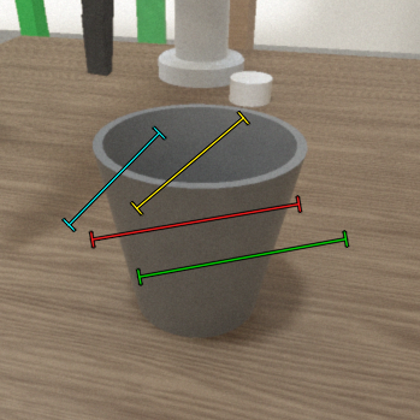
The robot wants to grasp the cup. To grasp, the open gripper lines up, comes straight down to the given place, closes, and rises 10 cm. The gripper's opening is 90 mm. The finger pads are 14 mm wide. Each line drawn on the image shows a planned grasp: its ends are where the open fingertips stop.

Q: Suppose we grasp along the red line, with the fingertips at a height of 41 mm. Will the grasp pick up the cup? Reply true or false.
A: true
